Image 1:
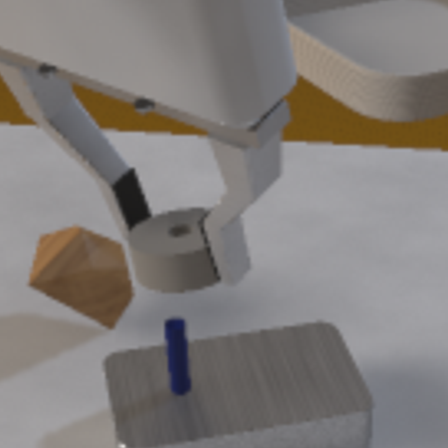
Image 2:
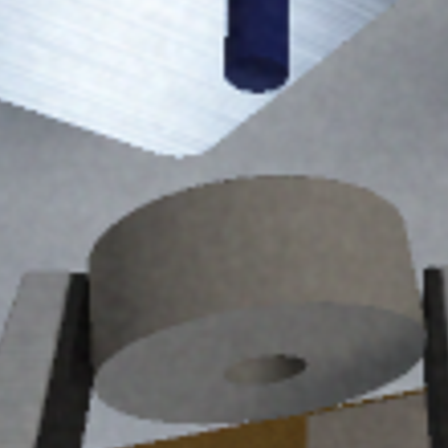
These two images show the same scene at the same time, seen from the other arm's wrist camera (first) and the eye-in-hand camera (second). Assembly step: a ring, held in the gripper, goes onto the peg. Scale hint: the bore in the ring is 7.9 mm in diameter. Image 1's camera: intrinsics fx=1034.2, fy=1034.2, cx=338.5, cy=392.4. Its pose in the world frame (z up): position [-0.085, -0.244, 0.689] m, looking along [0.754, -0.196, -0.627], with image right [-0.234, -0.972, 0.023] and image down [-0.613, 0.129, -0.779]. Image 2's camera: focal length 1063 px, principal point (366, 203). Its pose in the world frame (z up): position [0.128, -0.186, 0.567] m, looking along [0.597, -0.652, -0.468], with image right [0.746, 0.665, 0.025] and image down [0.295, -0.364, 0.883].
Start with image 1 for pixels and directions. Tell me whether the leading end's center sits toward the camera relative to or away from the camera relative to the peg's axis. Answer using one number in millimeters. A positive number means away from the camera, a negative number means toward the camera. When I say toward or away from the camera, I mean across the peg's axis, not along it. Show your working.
Image 1: leading end at (187, 268), peg at (174, 323)
Image 2: leading end at (250, 253), peg at (256, 74)
Let g be the gap along the axis, d the offset away from image 1's camera, and s the offset to the right in image 1
s ≈ 5.4 mm
In image 1 it looks 16.3 mm out along the axis: 0.82 g + 0.57 d - 0.01 s = 16.3
In image 2 it looks -0.1 mm across the axis (right is positive): 0.77 d - 0.64 s = -0.1
Solving: g = 16.9 mm, d = 4.4 mm
So: 4.4
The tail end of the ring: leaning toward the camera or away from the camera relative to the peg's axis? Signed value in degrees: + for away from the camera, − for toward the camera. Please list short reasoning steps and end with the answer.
Leading end at (187, 268)
10 mm back along its center line: (181, 237)
If it were straight, that would be at (185, 239)
The difference has a component of 1.7 px away from the camera
At about 1.72 px/mm, that's 1.7 / 1.72 = 1.0 mm
Its tail end leans asin(1.0 / 10) = 6° that way, so its leading end points toward the camera
So: 6
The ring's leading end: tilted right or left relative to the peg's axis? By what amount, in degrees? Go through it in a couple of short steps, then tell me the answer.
Leading end at (187, 268)
10 mm back along its center line: (181, 237)
If it were straight, that would be at (185, 239)
The difference has a component of 3.3 px left
At about 3.41 px/mm, that's 3.3 / 3.41 = 1.0 mm
Its tail end leans asin(1.0 / 10) = 6° that way, so its leading end points right
So: Right, 6°
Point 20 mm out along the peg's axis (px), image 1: (169, 268)
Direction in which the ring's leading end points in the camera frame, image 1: [0.09, 0.83, 0.56]
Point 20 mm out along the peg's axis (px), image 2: (251, 252)
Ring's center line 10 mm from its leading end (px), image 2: (262, 346)
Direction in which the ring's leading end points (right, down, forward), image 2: [-0.16, -0.87, 0.46]
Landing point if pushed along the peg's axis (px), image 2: (254, 111)
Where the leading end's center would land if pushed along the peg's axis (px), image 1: (191, 314)
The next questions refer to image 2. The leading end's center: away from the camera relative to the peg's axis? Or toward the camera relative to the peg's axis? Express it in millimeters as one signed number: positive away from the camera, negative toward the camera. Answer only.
6.9
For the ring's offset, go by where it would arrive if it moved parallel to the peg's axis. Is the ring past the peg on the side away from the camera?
Yes
